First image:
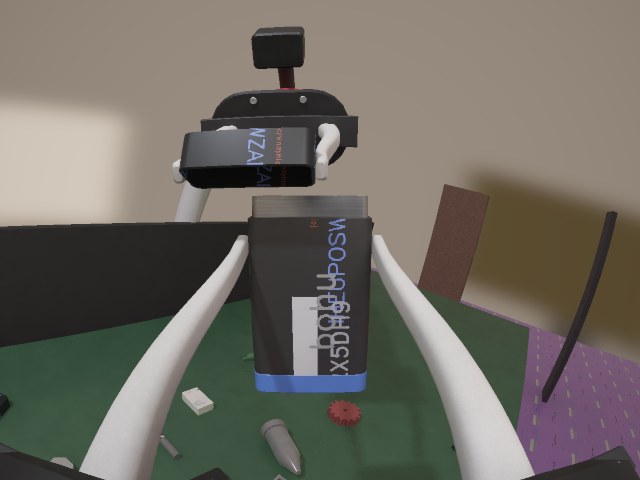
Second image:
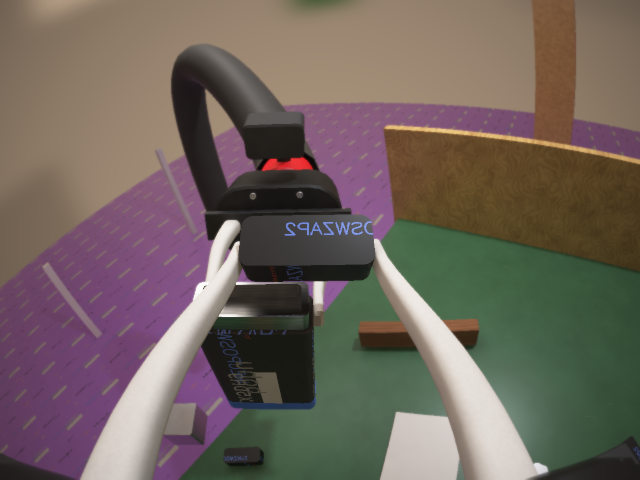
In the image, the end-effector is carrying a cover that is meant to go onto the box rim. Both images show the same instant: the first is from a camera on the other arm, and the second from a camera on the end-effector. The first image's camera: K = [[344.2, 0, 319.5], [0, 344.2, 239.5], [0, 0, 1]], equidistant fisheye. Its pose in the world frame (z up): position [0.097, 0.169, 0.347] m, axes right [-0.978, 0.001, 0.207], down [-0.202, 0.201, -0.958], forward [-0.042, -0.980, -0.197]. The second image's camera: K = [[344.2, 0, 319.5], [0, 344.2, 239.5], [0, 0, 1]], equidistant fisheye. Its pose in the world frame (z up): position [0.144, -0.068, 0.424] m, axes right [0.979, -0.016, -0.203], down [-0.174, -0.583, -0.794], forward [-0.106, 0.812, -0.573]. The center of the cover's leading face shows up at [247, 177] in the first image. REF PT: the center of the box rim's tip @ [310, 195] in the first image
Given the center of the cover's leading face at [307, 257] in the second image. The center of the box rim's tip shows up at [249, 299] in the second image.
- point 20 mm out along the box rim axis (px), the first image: [310, 147]
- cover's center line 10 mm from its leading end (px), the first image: [249, 153]
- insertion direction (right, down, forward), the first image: [0.00, 0.99, 0.14]
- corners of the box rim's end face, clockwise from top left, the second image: [198, 282], [308, 281], [308, 316], [188, 315]
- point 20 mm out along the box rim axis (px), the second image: [241, 261]
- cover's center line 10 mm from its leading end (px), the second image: [306, 245]
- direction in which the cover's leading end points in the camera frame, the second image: [-0.01, 0.51, 0.86]
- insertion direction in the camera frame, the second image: [0.00, 0.77, 0.64]
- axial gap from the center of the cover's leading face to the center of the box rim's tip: 7 mm
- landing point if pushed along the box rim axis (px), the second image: [307, 269]
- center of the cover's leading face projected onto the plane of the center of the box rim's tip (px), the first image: [247, 196]
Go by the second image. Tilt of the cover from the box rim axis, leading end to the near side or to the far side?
far side
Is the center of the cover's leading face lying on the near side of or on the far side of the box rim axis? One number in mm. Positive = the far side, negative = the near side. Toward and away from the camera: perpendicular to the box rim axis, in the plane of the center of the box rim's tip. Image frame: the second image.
13
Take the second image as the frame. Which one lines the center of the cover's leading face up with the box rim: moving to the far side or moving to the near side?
near side
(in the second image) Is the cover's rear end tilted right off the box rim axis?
no
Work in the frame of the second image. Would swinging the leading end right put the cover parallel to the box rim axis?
no
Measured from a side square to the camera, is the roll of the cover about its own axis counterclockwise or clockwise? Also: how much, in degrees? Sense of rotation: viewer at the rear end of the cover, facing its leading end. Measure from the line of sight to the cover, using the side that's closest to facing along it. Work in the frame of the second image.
2° clockwise
